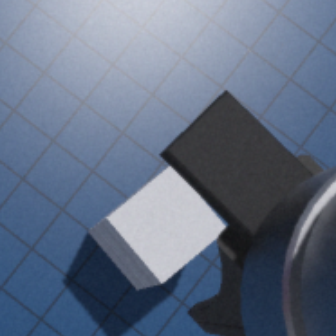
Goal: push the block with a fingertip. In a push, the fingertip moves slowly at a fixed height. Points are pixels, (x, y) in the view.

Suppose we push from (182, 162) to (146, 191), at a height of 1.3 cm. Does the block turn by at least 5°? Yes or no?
Yes
